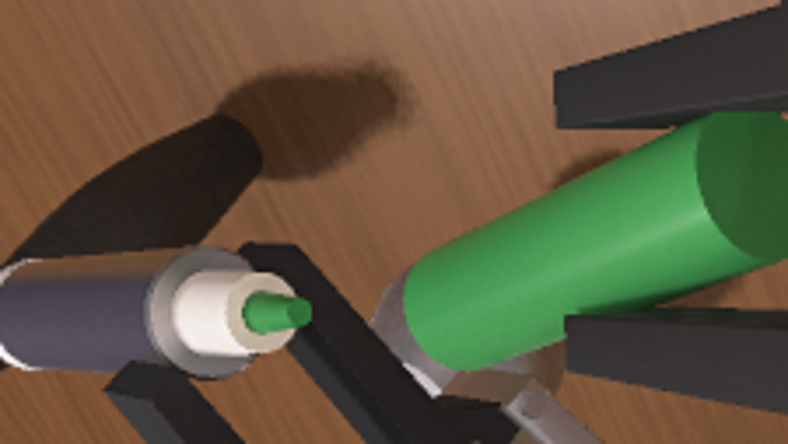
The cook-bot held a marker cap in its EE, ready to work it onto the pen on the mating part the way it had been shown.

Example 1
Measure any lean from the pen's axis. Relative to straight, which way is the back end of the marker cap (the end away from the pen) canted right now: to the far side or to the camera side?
Camera side
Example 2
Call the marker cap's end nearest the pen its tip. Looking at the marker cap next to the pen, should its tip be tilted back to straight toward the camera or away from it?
Its tip should be tilted back toward the camera.
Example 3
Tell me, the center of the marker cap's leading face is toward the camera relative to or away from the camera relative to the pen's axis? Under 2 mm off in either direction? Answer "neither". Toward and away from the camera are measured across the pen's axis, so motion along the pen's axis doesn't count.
away
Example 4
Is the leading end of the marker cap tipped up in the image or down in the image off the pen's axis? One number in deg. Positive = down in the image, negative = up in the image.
12.4
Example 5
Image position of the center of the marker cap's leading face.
(459, 308)
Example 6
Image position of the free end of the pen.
(299, 312)
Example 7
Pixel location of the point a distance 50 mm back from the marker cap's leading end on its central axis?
(711, 201)
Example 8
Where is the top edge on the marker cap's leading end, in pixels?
(451, 246)
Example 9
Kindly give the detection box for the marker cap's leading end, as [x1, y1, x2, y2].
[402, 246, 513, 371]
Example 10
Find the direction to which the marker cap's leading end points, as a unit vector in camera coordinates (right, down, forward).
[-0.58, 0.19, 0.79]
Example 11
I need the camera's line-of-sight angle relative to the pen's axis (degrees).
28.2°
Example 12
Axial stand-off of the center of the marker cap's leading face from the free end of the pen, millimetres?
17.5 mm
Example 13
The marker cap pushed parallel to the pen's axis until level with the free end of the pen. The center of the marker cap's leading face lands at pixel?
(387, 309)
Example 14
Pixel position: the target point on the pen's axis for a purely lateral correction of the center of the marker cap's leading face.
(368, 311)
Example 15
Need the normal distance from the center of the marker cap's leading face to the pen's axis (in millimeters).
13.3 mm
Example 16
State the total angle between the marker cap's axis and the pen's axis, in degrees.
12.5°
